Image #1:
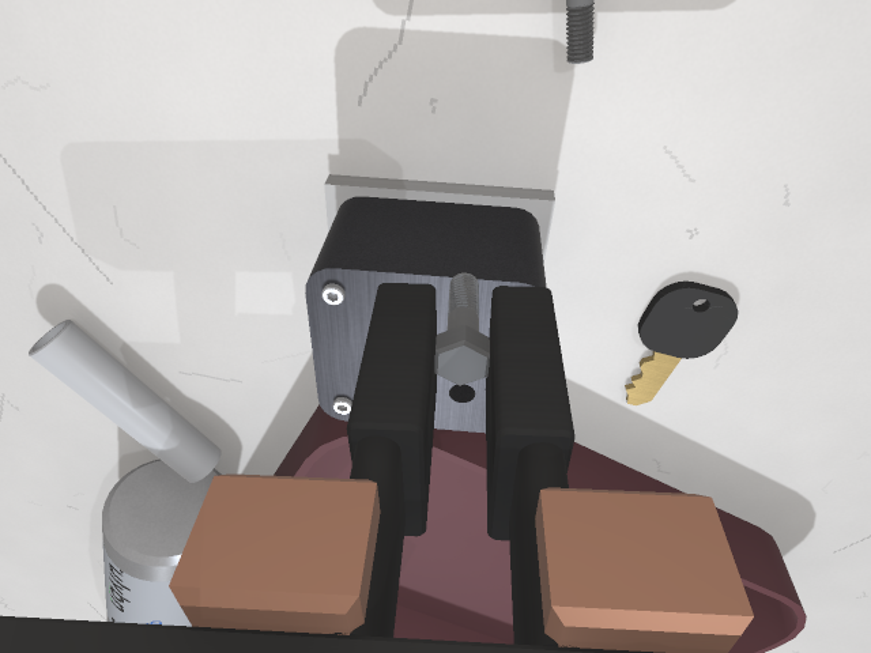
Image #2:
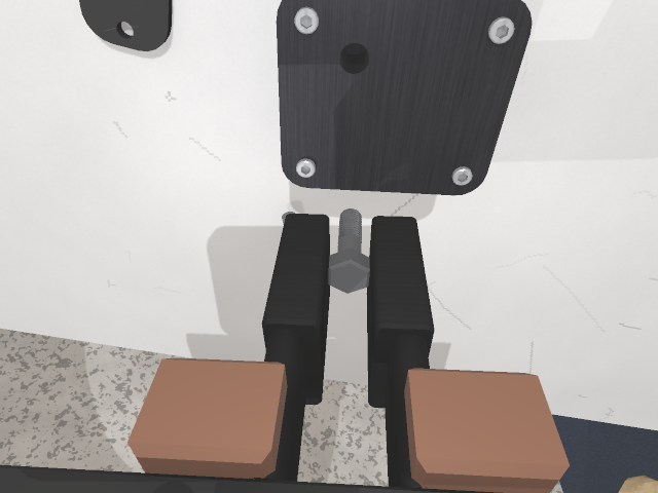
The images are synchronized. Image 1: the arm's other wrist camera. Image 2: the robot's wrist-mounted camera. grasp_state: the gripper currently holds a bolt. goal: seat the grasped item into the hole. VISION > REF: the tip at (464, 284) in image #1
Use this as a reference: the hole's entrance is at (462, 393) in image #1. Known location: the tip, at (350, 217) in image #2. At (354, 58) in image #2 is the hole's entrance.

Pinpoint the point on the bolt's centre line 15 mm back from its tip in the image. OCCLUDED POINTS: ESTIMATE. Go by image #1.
(462, 342)

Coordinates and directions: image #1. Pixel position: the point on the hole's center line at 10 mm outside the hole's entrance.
(459, 429)

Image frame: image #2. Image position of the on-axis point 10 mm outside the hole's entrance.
(354, 77)

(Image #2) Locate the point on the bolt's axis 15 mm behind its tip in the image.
(349, 261)

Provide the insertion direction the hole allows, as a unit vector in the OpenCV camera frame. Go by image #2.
[0.03, -0.65, 0.76]

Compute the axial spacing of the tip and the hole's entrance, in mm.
6

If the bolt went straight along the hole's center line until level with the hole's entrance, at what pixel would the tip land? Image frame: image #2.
(350, 201)

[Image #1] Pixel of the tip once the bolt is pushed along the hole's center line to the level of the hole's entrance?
(465, 264)

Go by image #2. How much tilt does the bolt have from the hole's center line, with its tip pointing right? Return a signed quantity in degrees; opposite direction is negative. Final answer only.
+1

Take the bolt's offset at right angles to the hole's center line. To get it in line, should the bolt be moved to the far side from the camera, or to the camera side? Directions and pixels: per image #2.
To the camera side, 32 mm.

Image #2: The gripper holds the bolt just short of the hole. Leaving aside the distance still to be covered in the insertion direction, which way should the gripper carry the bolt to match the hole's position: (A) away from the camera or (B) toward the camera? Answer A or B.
B

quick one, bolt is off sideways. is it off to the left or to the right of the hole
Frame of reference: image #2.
to the left

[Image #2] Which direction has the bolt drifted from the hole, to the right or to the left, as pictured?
It has drifted to the left.
